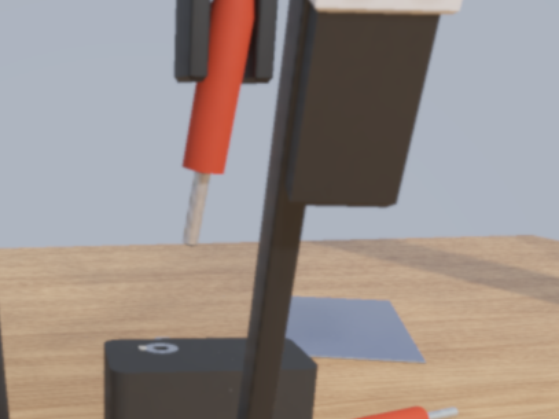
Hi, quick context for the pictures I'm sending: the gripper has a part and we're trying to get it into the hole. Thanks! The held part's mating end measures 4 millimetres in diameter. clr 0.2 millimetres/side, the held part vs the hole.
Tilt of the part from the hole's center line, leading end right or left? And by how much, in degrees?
8° left

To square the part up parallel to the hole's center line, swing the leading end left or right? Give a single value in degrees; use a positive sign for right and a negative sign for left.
+8
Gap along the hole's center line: 27 mm
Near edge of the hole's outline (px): (160, 350)

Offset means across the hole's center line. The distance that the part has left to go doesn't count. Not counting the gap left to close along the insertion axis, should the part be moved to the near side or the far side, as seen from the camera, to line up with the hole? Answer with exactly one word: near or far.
far
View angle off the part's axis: 77°
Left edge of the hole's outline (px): (152, 348)
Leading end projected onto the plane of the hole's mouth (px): (185, 352)

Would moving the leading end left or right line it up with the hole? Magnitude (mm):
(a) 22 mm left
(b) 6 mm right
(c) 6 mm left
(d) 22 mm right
c

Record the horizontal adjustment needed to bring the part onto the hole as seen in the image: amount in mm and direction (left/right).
6 mm left

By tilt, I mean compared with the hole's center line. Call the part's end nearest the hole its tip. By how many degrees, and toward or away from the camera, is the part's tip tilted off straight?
4 degrees, away from the camera.

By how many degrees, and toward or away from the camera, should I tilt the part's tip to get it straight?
4 degrees, toward the camera.
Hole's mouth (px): (161, 348)
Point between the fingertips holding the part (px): (222, 83)
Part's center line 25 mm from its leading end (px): (208, 138)
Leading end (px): (189, 244)
